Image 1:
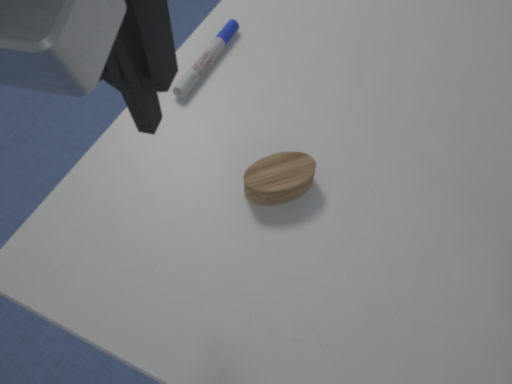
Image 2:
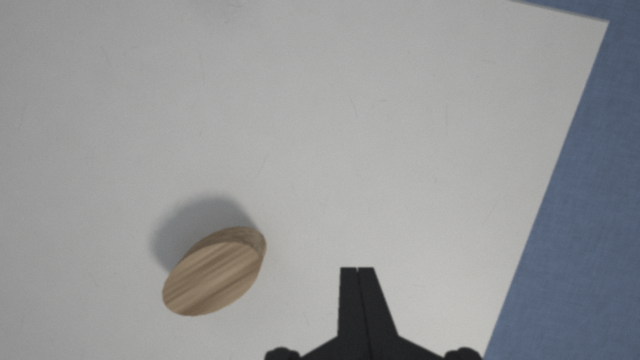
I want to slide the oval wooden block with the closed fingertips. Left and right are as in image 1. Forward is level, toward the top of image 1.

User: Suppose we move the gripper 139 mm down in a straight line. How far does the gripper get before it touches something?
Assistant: About 129 mm
